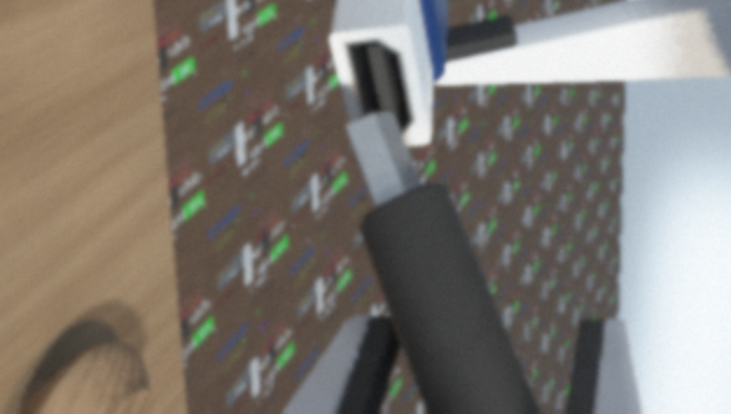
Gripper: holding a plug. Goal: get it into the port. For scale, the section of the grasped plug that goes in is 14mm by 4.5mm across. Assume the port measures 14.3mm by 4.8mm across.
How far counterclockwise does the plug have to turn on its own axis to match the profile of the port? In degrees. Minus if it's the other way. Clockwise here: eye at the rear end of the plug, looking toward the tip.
1.0
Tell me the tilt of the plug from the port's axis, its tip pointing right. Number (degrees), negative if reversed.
-24.2
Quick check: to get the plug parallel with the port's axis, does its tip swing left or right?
Right
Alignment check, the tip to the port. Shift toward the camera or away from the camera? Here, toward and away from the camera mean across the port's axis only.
Toward
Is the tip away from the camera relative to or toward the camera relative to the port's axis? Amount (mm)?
2.4 mm away
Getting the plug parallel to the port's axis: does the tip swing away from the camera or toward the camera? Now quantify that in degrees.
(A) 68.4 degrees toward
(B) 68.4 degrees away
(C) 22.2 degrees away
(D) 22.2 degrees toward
C
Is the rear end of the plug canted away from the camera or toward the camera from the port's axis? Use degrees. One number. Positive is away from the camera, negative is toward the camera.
22.2
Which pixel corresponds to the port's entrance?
(382, 91)
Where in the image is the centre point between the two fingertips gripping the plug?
(491, 328)
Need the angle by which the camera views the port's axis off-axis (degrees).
44.1
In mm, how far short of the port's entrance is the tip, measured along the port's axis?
4.2 mm
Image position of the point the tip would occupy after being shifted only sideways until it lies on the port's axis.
(379, 120)
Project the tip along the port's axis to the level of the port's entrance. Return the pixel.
(377, 107)
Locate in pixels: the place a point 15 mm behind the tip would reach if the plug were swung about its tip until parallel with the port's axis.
(362, 260)
